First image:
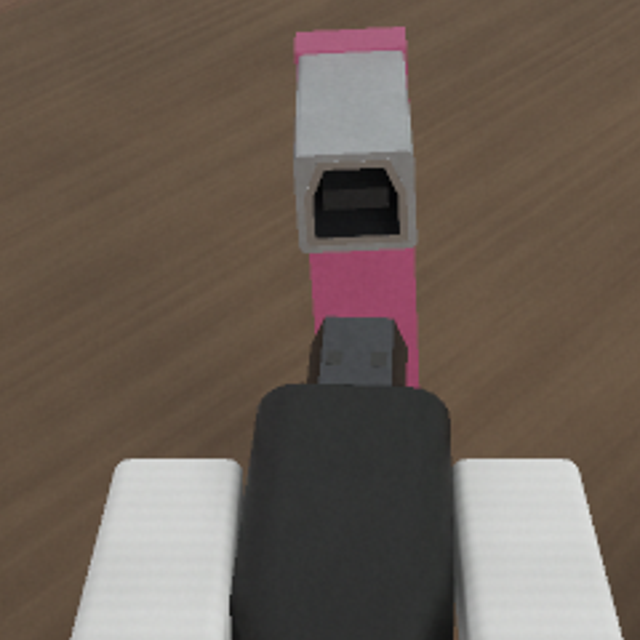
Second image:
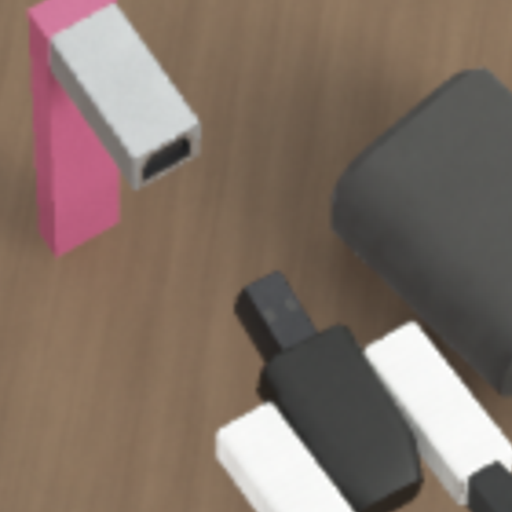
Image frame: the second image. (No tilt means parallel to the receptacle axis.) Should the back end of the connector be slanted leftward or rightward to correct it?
It should be slanted rightward.

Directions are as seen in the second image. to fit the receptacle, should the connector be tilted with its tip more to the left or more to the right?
left
